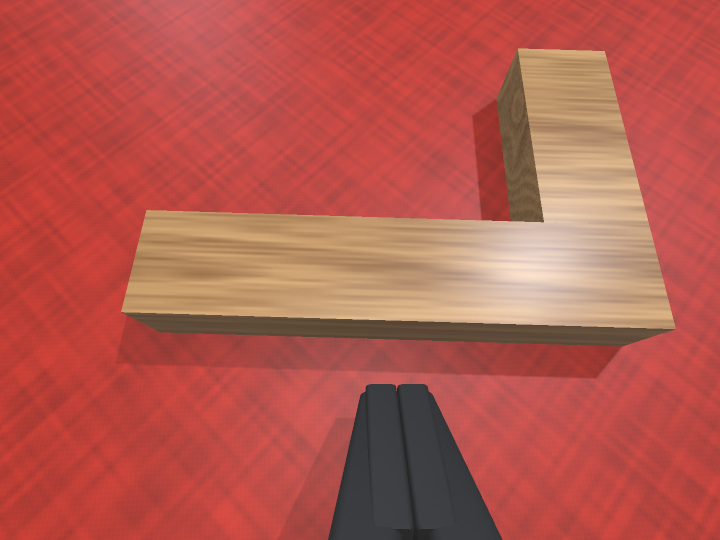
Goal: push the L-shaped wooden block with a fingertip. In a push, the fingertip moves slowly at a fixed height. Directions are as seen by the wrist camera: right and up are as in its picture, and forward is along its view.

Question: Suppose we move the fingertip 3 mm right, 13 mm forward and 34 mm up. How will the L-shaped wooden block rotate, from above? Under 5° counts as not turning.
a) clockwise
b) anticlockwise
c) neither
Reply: a
